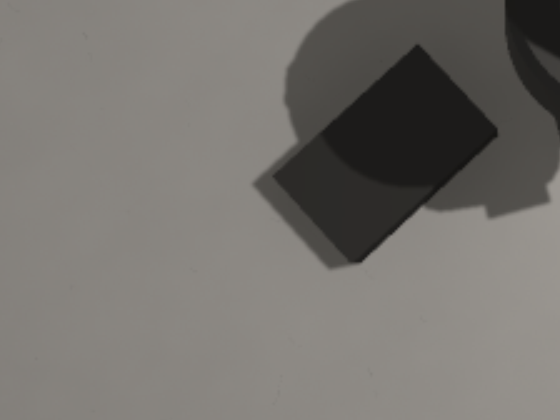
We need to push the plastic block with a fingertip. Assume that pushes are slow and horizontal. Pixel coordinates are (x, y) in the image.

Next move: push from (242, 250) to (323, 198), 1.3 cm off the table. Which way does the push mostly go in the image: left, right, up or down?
right

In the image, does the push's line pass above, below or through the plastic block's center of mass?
Through it

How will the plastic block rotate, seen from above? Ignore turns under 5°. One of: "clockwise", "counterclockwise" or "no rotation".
no rotation
